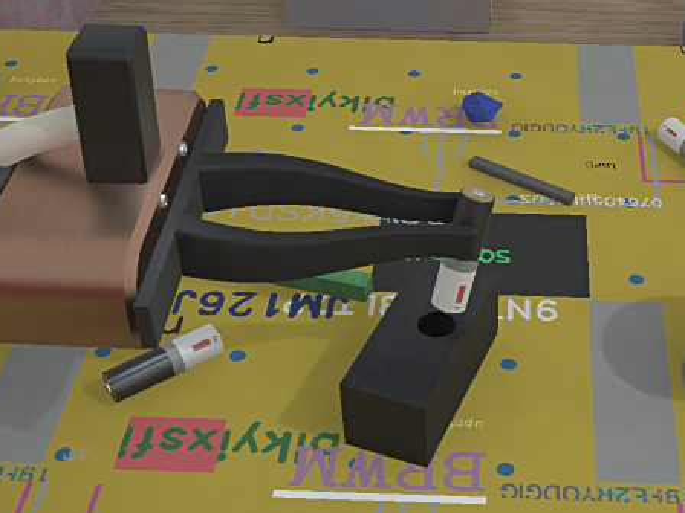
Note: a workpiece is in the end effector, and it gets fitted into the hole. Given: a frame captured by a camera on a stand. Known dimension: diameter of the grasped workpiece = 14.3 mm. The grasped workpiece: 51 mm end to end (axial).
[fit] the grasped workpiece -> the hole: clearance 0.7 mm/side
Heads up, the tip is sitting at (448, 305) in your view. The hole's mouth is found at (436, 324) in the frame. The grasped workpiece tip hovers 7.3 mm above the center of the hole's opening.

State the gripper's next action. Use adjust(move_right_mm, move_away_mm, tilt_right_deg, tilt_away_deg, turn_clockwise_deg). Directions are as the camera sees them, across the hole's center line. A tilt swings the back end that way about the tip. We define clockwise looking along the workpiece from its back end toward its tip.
adjust(-4.9, -3.8, -14, -15, 0)
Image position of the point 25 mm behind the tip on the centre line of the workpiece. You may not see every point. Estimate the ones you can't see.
(462, 250)
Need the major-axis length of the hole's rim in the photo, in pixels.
38
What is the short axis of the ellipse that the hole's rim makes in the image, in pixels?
26
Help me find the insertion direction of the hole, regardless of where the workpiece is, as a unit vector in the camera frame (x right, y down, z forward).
[-0.01, 0.75, 0.66]
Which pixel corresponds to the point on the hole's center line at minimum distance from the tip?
(436, 311)
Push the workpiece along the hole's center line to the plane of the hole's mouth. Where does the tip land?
(448, 318)
